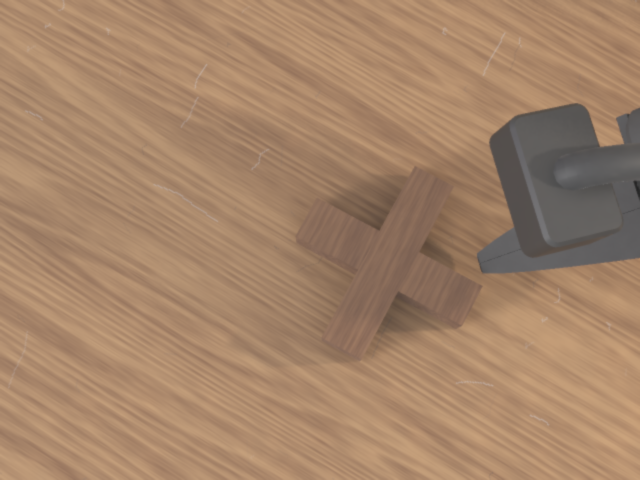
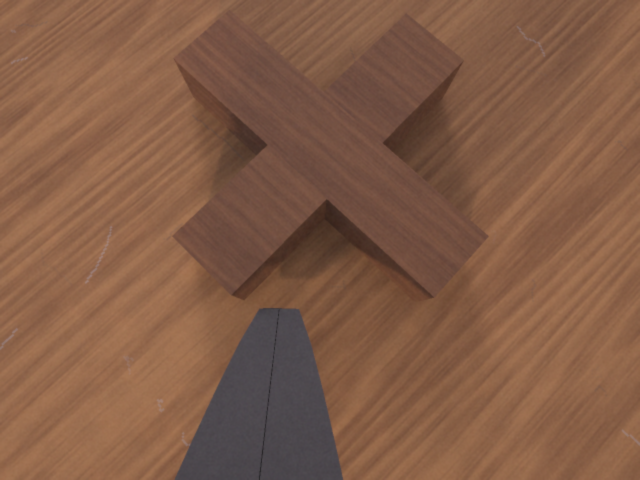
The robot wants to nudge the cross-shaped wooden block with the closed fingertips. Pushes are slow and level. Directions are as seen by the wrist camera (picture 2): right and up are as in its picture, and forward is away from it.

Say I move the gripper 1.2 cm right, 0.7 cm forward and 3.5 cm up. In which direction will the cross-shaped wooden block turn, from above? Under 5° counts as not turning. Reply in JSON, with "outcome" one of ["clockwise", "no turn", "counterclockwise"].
{"outcome": "no turn"}
